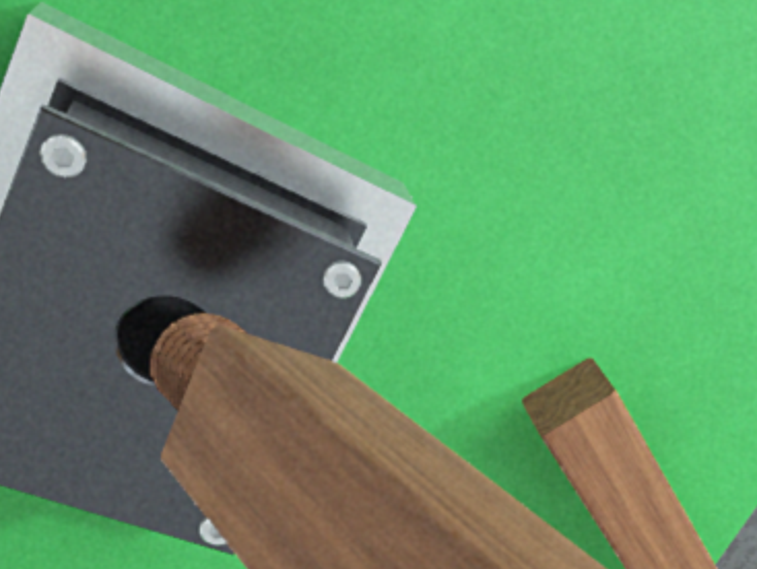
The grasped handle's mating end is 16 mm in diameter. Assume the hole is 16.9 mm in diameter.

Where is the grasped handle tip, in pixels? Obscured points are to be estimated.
[201, 360]

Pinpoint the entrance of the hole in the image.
[167, 343]

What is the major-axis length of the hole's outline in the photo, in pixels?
101

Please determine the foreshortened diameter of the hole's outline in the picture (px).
87

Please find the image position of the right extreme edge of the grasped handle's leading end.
[247, 360]

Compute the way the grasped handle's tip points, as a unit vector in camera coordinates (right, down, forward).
[-0.58, -0.39, 0.72]

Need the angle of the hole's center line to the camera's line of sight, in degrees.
23

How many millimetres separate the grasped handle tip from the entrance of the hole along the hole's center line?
28.0 mm

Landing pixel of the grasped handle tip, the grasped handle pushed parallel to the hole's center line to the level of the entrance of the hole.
[202, 296]

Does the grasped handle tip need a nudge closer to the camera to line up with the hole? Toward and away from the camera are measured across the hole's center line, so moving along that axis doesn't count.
no

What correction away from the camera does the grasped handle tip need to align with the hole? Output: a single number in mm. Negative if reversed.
9.3

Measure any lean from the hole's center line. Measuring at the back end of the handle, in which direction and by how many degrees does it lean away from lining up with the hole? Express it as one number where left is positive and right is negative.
-18°

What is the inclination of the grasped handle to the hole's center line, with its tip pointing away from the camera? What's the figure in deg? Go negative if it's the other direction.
6

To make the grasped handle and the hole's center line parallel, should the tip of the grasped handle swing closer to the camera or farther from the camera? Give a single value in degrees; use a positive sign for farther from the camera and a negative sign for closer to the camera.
-6
